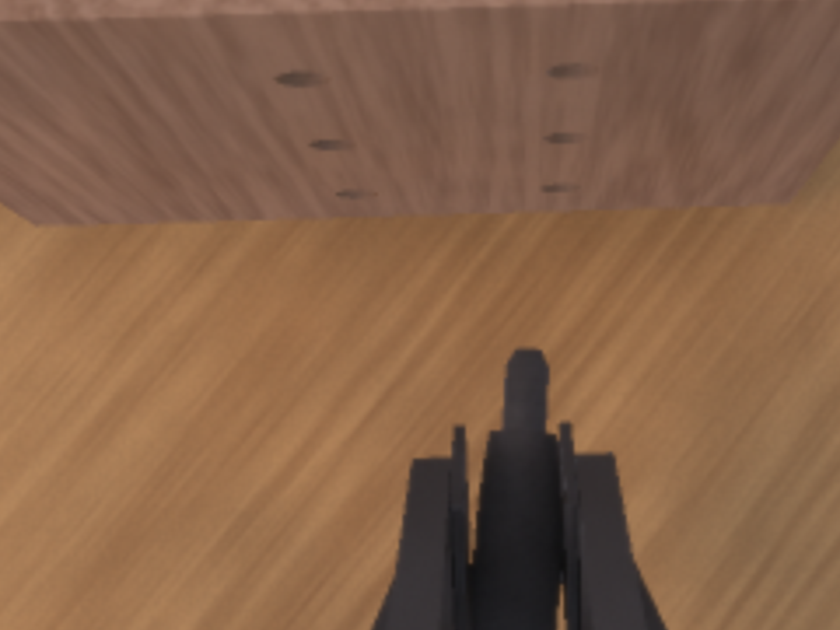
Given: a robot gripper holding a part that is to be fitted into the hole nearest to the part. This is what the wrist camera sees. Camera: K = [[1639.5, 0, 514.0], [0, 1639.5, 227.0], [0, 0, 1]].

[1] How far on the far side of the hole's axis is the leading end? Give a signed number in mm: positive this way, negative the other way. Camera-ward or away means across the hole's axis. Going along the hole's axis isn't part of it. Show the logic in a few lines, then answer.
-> Leading end at (528, 350), hole at (566, 138)
Gap along the axis ≈ 25.7 mm
Pushed straight in, it lands at (522, 150)
Its miss has a component of 11.2 px to the far side
Scale that way ≈ 1.91 px/mm
Offset = 11.2 / 1.91 = 5.9 mm
So: 5.9
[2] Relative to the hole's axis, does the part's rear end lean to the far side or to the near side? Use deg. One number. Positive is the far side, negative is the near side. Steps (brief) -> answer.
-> If it were straight, the part would be seen about 83° from end-on
It's seen about 79° from end-on
Its rear end leans 83 - 79 = 4° to the near side, so its leading end points to the far side
So: -4
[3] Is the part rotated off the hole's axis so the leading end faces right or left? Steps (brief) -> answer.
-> Leading end at (528, 350)
30 mm back along its center line: (515, 596)
If it were straight, that would be at (535, 597)
The difference has a component of 20.5 px left
At about 8.29 px/mm, that's 20.5 / 8.29 = 2.5 mm
Its rear end leans asin(2.5 / 30) = 5° that way, so its leading end points right
So: right
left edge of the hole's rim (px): (542, 139)
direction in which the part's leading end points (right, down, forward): [0.06, -0.96, 0.27]
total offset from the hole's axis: 8.1 mm
